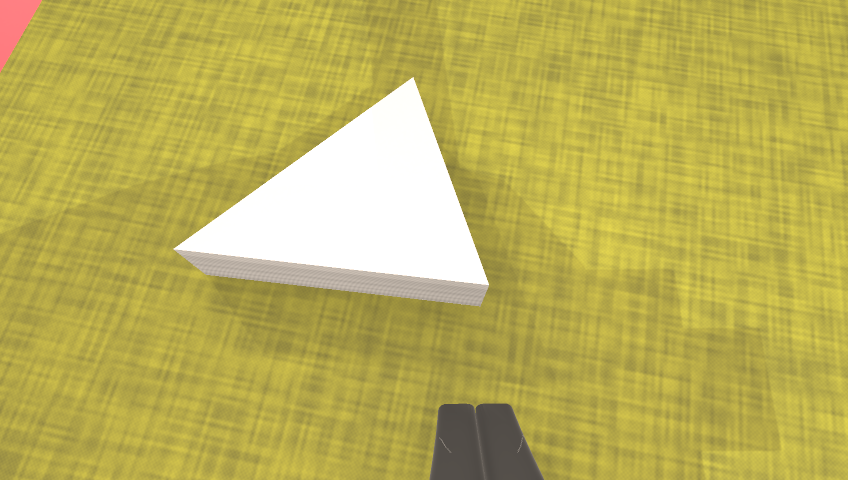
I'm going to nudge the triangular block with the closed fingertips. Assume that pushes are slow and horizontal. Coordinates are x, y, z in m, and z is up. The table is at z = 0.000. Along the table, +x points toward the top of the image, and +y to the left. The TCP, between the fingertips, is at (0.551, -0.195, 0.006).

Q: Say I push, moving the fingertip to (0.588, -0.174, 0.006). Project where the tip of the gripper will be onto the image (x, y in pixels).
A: (375, 232)

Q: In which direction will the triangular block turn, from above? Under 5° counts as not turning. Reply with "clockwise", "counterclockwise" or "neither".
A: counterclockwise
